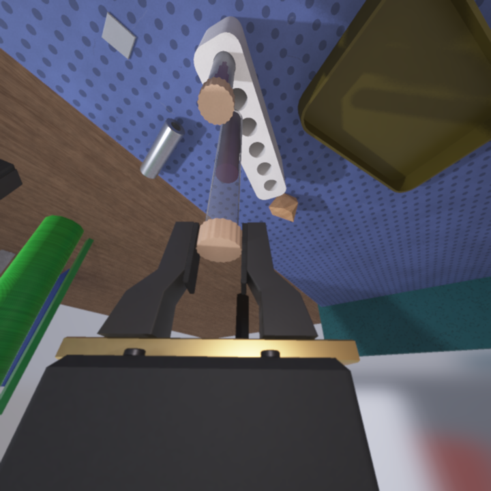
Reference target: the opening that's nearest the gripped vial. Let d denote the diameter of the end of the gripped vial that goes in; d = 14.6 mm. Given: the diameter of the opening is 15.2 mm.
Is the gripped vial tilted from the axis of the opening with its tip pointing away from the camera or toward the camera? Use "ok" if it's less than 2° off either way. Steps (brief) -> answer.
If it were straight, the gripped vial would be seen about 24° from end-on
It's seen about 25° from end-on
Its rear end leans 25 - 24 = 1° away from the camera, so its tip points toward the camera
Answer: ok
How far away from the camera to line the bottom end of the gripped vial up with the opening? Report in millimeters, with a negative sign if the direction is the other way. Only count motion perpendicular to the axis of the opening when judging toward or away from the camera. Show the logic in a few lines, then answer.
Tip at (232, 119), opening at (237, 99)
Gap along the axis ≈ 22.2 mm
Pushed straight in, it lands at (233, 105)
Its miss has a component of 6.2 px away from the camera
Scale that way ≈ 1.5 px/mm
Offset = 6.2 / 1.5 = 4.1 mm
Answer: -4.1
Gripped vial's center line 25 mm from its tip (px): (230, 138)
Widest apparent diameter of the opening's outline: 23 px
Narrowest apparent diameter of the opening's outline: 20 px
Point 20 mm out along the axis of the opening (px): (236, 112)
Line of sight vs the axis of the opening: 20°
